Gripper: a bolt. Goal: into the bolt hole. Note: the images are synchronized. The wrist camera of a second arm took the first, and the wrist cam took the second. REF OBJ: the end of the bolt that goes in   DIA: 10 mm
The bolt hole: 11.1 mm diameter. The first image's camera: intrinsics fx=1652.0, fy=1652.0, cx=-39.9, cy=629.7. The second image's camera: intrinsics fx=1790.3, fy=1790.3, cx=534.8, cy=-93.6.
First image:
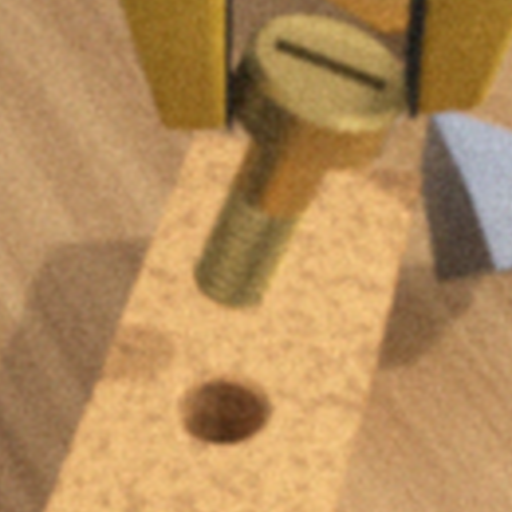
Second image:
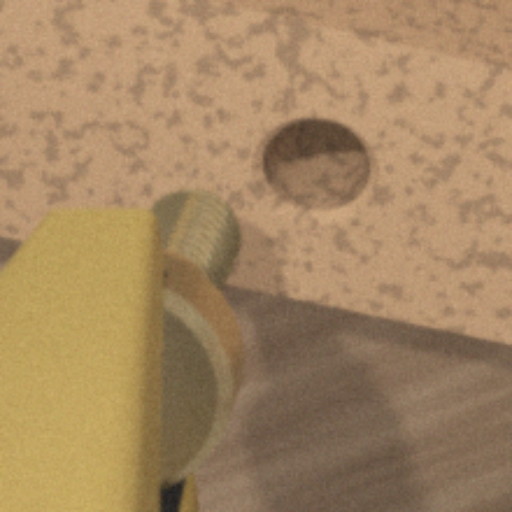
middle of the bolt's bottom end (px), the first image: (228, 284)
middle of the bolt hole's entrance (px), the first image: (221, 407)
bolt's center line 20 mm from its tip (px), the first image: (287, 158)
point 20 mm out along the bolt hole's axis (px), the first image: (237, 289)
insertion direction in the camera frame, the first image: [0.04, 0.57, 0.82]
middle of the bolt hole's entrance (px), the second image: (315, 171)
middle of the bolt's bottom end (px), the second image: (192, 234)
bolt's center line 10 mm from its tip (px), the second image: (170, 275)
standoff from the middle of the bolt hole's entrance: 0.0110 m
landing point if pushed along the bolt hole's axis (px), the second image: (211, 170)
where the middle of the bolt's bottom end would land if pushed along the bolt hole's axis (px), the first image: (220, 346)
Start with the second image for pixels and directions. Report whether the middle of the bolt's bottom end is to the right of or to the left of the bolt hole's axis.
left
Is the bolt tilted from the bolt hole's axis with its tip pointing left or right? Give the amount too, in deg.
right, 4°
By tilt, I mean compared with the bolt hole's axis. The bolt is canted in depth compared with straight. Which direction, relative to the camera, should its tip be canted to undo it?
Toward the camera
